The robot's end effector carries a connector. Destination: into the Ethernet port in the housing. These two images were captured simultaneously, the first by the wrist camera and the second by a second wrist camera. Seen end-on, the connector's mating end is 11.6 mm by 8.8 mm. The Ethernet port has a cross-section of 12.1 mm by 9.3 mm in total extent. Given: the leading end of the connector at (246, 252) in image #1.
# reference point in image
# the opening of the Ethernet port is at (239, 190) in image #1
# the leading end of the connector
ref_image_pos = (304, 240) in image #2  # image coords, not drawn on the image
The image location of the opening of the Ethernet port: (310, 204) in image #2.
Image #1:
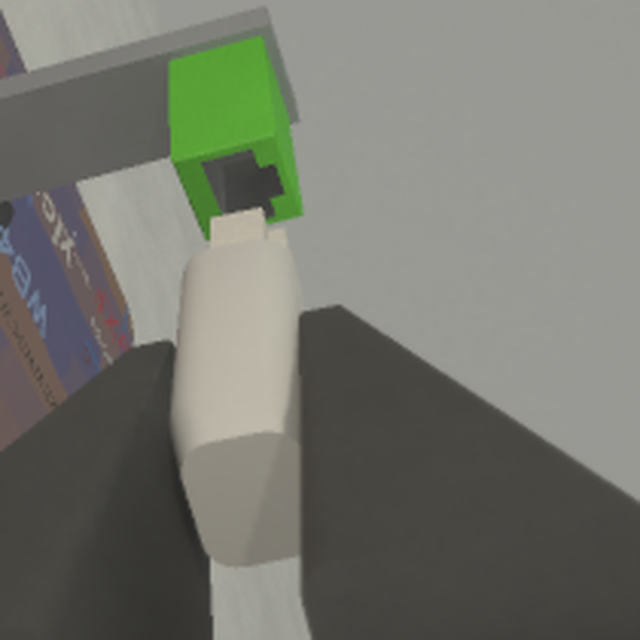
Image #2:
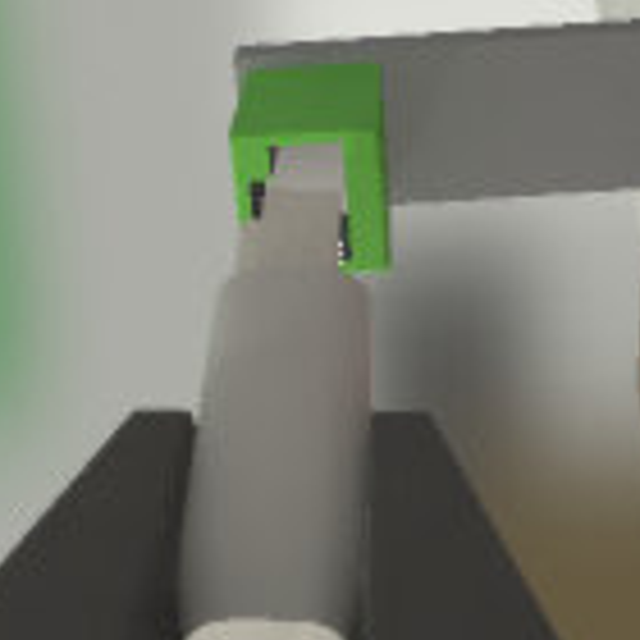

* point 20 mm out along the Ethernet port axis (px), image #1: (249, 289)
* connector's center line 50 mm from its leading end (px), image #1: (252, 491)
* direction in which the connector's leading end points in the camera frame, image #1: [-0.08, -0.47, 0.88]
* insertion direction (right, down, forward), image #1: [-0.12, -0.69, 0.71]
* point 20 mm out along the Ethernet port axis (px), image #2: (301, 279)
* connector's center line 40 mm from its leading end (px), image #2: (278, 565)
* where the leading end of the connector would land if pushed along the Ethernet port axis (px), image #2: (310, 197)
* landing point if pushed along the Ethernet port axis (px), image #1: (241, 194)
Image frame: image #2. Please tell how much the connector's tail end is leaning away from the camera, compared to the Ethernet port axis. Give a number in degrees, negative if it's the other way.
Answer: 16
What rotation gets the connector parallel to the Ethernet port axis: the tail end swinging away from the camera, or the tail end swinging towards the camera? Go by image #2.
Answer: towards
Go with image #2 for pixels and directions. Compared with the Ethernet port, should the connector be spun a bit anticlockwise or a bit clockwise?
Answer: anticlockwise
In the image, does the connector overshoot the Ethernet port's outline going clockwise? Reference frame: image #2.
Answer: Yes.
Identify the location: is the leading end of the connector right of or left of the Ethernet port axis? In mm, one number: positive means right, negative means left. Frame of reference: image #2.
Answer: 0
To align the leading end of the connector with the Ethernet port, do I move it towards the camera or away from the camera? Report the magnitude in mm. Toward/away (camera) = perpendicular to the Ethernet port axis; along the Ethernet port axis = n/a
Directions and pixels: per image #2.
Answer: away, 1 mm
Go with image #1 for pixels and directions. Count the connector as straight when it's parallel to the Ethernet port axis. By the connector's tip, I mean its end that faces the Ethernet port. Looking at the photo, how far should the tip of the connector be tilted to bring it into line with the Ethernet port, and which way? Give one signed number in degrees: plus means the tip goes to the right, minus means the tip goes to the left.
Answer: -2°
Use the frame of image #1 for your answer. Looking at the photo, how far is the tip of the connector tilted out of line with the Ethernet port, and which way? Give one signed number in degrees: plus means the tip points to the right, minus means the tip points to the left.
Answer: 2°
